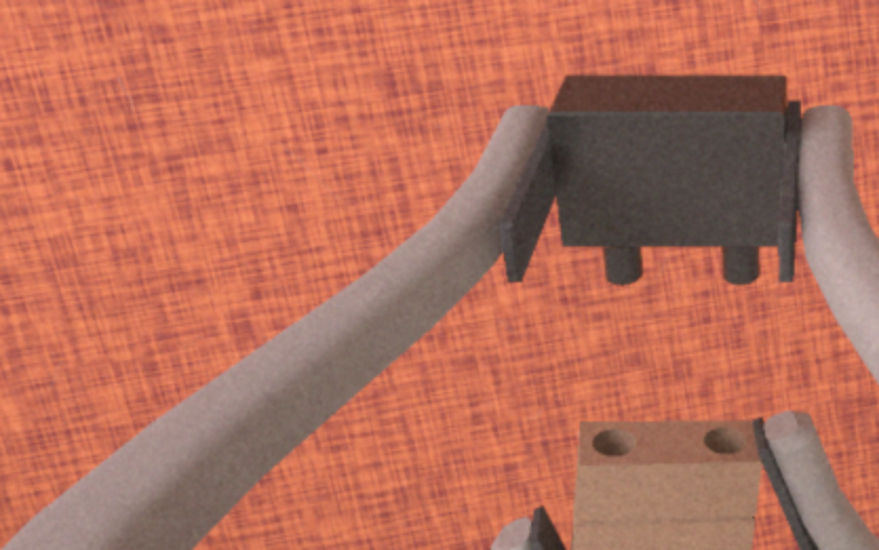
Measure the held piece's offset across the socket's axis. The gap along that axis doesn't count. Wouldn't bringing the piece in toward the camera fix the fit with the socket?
No
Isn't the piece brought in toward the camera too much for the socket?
Yes
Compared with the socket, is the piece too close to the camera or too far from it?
Too close
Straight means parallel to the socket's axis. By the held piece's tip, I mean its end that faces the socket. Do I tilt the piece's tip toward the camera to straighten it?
Yes.
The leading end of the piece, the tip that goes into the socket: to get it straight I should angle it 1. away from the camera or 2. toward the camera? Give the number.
2
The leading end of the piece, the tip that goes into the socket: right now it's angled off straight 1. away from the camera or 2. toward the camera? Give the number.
1
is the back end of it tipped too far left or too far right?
left
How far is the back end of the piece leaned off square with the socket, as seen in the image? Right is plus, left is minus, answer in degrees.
-8°
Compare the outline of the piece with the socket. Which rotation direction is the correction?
Counterclockwise
